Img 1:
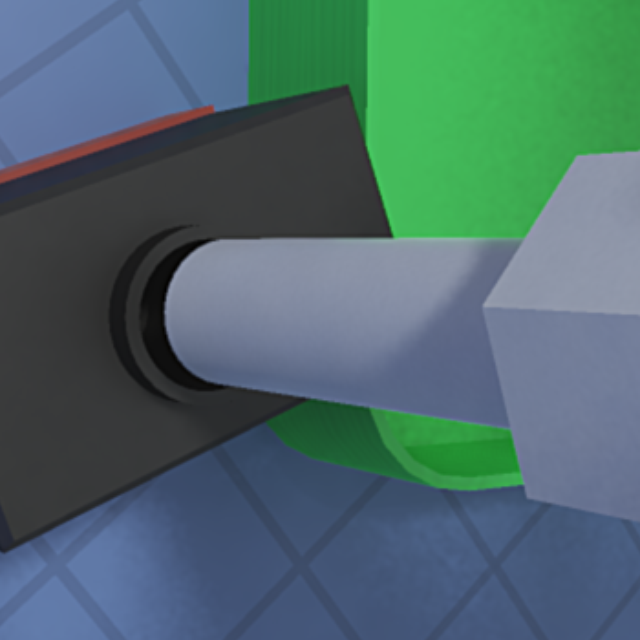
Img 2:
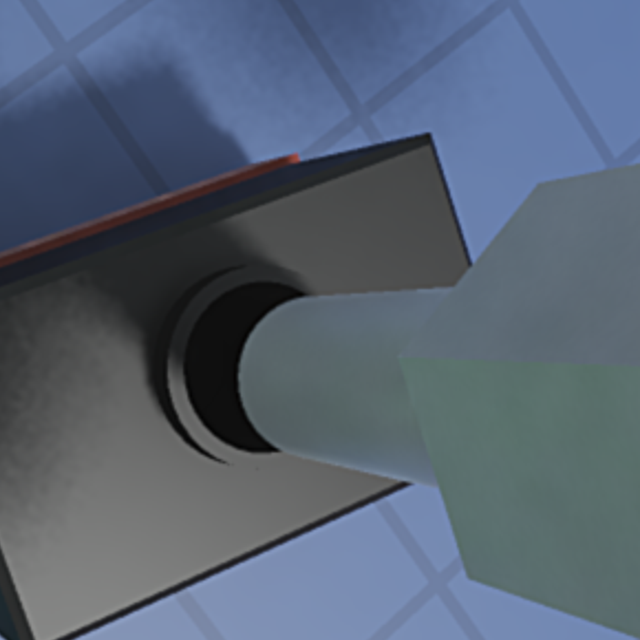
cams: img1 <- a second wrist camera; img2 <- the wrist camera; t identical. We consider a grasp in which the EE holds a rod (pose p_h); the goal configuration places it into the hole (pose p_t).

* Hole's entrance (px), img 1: (209, 315)
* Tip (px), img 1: (228, 311)
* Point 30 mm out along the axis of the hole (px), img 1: (323, 322)
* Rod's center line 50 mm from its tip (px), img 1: (489, 330)
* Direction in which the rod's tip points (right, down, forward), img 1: [-0.63, -0.02, 0.77]
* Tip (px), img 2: (315, 377)
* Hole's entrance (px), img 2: (264, 367)
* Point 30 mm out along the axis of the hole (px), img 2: (369, 376)
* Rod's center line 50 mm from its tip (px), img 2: (505, 392)
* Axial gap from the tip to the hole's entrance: 10.2 mm
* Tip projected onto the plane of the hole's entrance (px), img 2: (283, 374)
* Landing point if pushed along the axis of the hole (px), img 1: (193, 309)
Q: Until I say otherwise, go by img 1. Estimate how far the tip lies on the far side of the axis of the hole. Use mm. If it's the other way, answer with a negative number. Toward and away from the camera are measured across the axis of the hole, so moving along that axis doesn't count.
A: -2.6
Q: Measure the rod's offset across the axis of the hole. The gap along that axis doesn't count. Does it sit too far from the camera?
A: No.
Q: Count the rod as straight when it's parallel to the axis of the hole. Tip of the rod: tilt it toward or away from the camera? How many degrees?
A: Away, 4.3°
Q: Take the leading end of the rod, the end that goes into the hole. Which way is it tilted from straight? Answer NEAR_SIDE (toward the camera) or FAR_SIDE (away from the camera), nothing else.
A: NEAR_SIDE
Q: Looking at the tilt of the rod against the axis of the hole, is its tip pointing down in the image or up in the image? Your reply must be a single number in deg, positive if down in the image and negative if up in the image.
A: -0.4
